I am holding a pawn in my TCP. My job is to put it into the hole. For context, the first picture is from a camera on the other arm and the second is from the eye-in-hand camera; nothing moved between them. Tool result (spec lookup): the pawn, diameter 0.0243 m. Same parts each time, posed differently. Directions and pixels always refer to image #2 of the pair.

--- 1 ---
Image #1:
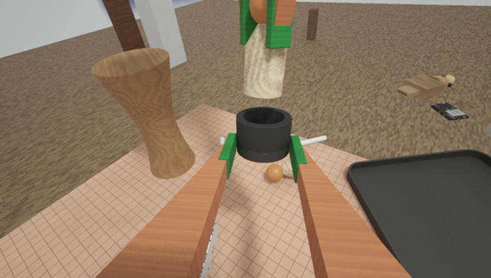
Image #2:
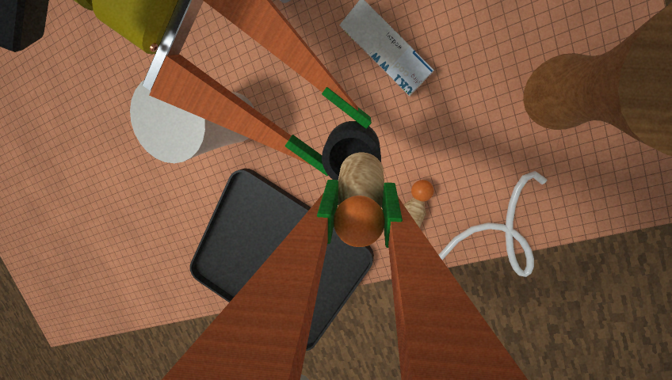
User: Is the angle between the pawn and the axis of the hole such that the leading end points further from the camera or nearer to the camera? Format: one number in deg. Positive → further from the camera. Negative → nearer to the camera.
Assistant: -4

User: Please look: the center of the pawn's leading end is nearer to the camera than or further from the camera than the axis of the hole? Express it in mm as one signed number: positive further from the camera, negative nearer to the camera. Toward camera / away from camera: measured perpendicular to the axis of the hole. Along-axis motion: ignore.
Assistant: 3

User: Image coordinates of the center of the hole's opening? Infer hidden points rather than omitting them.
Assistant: [351, 159]

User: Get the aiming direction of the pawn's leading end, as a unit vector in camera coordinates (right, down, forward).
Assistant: [0.09, -0.48, 0.87]

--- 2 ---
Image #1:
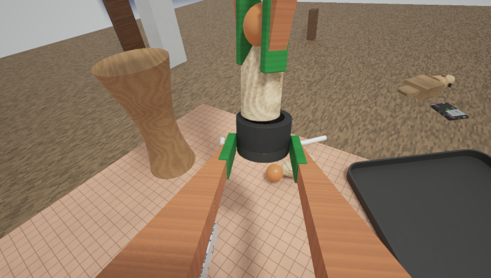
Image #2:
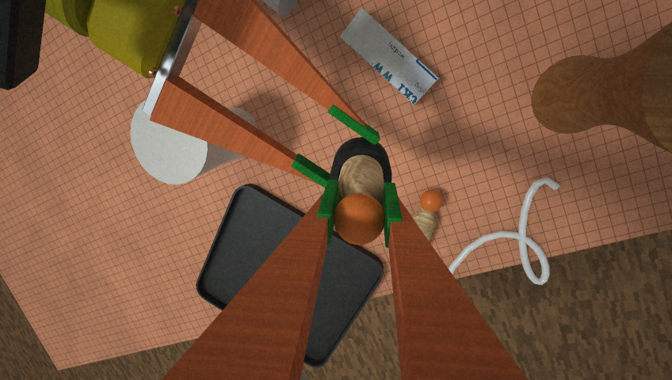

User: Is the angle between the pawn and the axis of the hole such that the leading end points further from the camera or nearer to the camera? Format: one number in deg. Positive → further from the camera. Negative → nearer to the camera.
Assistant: 0

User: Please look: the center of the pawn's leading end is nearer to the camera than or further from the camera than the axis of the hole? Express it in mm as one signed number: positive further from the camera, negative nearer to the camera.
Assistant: -3

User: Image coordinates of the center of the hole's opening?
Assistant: [360, 178]

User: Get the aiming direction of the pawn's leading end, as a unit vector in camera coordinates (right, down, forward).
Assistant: [0.09, -0.42, 0.90]

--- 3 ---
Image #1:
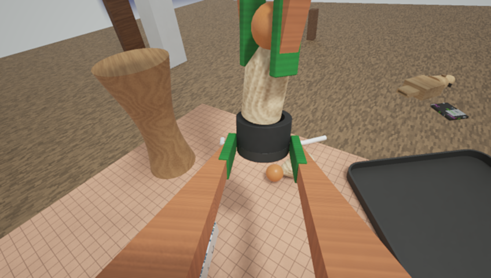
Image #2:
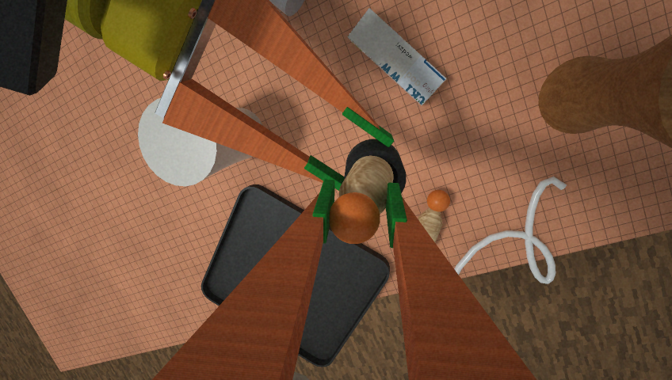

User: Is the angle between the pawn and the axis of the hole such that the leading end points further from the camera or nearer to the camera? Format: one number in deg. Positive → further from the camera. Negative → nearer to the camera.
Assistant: 2

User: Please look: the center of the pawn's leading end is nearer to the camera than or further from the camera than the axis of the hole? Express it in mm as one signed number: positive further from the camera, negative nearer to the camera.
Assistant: -4

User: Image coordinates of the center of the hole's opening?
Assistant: [374, 180]

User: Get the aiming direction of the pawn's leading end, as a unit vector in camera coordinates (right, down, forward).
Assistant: [0.25, -0.40, 0.88]
